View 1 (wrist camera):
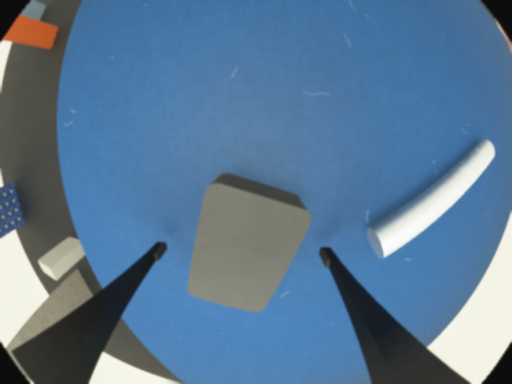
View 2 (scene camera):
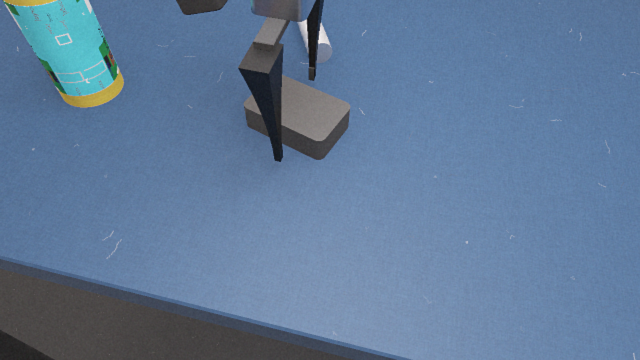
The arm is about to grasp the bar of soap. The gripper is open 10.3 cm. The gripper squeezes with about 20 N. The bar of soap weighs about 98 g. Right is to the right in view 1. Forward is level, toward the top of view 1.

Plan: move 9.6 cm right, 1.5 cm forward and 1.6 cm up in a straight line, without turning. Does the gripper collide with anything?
Yes.
